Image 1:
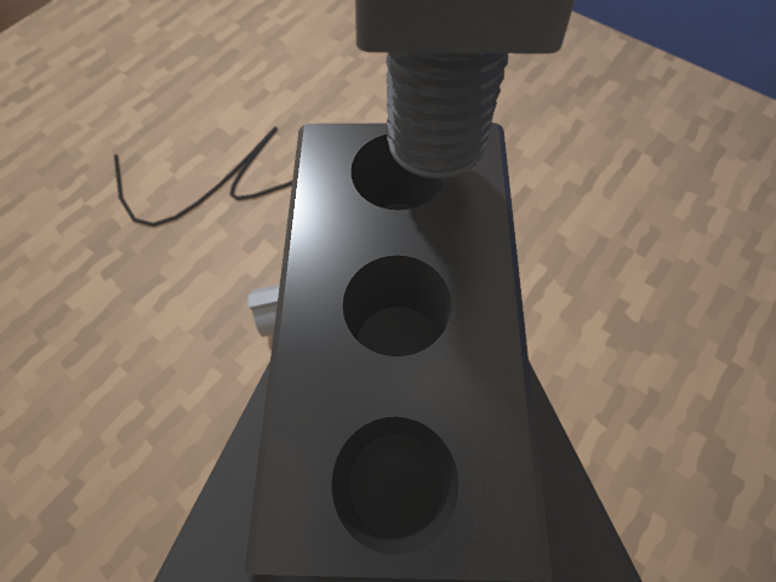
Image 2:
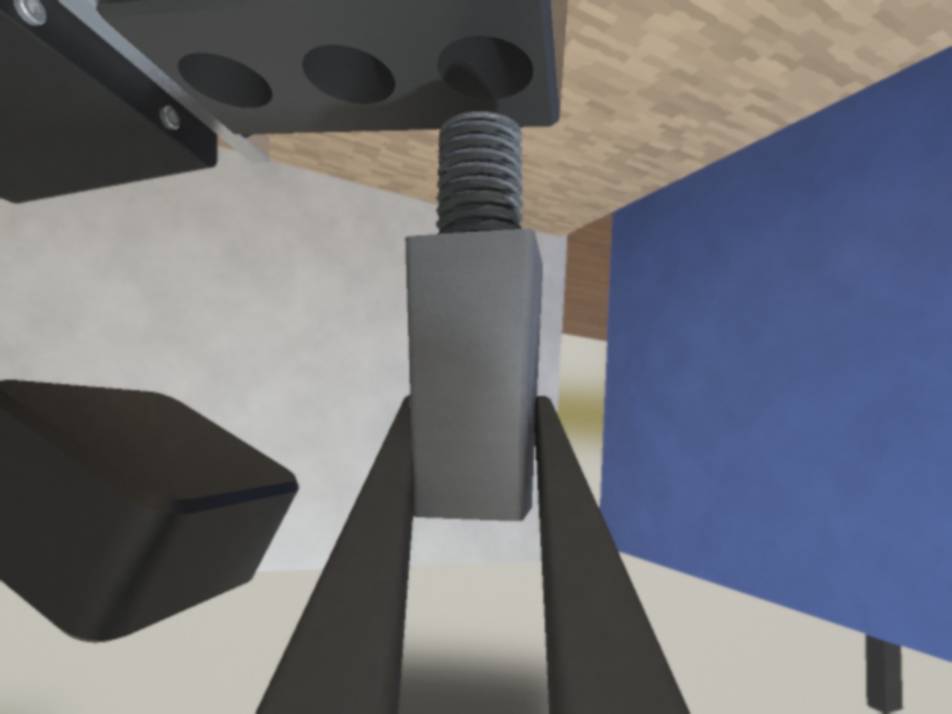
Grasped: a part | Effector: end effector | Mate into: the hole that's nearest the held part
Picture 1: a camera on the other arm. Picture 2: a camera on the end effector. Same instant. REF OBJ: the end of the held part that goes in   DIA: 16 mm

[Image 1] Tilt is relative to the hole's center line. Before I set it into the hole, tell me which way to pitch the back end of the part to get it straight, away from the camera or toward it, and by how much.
Toward the camera by 4°

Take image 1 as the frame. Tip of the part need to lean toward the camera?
No

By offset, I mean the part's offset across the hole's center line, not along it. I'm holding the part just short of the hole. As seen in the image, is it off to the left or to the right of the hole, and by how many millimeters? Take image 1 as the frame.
To the right, 6.2 mm

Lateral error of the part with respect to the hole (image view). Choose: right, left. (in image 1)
Right

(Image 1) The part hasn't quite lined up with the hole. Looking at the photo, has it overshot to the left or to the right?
It has overshot to the right.

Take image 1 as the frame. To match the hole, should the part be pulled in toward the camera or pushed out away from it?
Pushed out

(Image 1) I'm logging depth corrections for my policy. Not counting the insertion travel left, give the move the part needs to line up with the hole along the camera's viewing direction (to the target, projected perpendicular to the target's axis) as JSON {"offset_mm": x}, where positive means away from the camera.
{"offset_mm": 1.1}
